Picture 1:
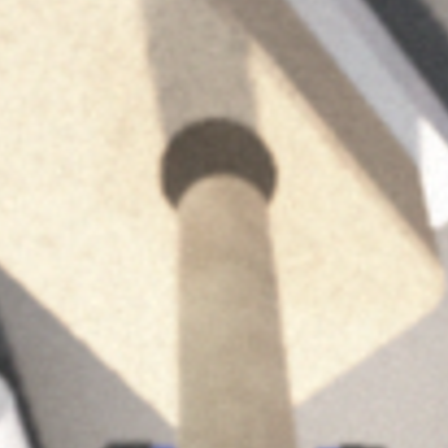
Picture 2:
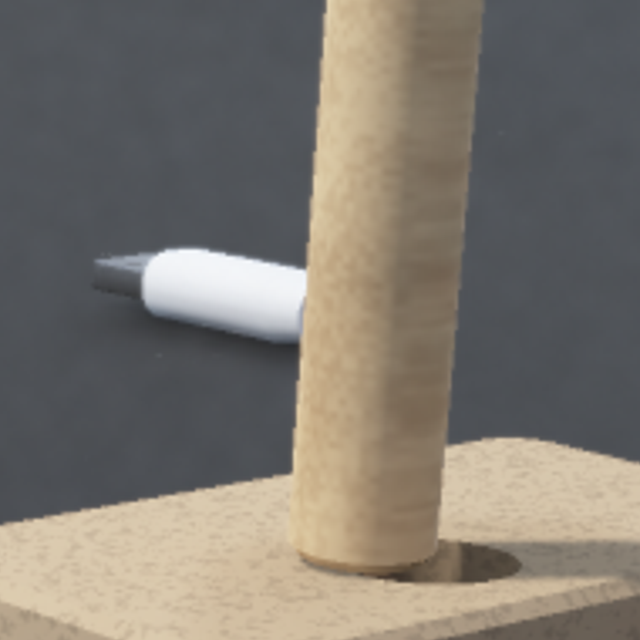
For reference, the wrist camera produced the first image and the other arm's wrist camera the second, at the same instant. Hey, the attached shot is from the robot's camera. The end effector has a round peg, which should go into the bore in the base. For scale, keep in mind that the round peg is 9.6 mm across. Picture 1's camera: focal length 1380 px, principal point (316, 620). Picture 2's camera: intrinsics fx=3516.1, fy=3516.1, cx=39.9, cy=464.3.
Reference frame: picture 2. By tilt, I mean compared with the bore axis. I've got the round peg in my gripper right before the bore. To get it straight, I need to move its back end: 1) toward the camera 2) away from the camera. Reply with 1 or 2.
2

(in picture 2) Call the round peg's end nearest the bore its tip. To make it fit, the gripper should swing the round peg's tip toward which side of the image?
Right

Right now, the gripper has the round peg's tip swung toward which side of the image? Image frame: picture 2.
Left

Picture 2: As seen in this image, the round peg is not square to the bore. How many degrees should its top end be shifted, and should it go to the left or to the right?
2.1 degrees, to the left

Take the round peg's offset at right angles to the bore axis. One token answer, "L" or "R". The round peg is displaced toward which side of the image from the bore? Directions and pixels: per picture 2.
L

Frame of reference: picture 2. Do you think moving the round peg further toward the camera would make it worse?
Yes
